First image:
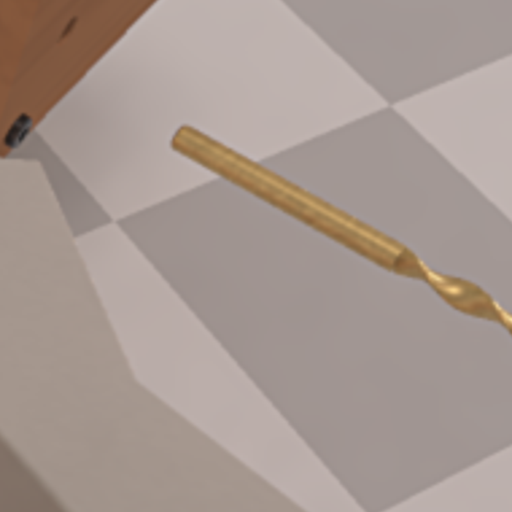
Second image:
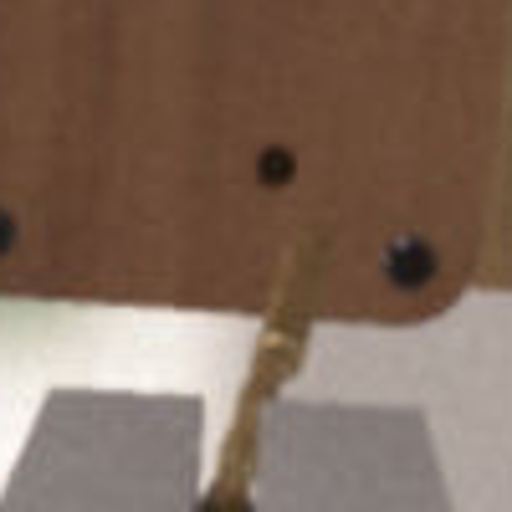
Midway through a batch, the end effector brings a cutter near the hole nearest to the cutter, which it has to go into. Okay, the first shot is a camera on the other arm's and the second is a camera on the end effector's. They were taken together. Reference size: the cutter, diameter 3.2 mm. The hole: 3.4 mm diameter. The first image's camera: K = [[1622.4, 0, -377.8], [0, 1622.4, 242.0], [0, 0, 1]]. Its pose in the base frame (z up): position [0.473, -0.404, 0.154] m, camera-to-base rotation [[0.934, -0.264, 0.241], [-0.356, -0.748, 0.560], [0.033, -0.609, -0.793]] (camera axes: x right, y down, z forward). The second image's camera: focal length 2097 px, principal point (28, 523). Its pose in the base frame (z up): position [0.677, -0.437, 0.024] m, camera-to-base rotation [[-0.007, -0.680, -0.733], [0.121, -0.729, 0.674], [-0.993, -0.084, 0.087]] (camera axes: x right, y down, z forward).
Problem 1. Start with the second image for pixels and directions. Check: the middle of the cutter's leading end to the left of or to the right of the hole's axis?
right

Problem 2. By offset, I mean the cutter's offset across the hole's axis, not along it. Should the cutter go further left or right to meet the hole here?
left

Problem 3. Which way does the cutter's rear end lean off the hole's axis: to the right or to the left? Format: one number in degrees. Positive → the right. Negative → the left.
-5.5

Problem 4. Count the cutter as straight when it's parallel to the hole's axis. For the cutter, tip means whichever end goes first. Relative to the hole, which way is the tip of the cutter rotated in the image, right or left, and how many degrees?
Right, 5.5 degrees

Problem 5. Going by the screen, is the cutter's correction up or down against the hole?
The correction is up on the screen.

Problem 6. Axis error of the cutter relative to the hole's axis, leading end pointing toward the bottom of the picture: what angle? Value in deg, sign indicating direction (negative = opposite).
-4.0

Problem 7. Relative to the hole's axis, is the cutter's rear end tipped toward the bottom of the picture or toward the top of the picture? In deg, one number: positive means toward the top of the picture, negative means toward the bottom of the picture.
-4.0
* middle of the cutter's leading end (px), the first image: (177, 135)
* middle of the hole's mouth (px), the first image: (68, 31)
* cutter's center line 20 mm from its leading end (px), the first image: (341, 227)
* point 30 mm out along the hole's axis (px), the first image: (305, 165)
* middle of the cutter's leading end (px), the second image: (312, 247)
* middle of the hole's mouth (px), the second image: (276, 168)
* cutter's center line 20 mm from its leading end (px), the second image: (286, 329)
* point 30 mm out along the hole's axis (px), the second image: (277, 241)
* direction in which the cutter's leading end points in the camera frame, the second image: [0.20, -0.38, 0.90]
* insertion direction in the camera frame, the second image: [0.11, -0.32, 0.94]
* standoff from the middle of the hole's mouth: 16.9 mm
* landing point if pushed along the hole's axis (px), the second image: (308, 206)
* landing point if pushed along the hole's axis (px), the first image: (49, 61)

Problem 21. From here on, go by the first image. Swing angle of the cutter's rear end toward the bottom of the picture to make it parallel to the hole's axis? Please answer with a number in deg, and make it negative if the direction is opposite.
0.8
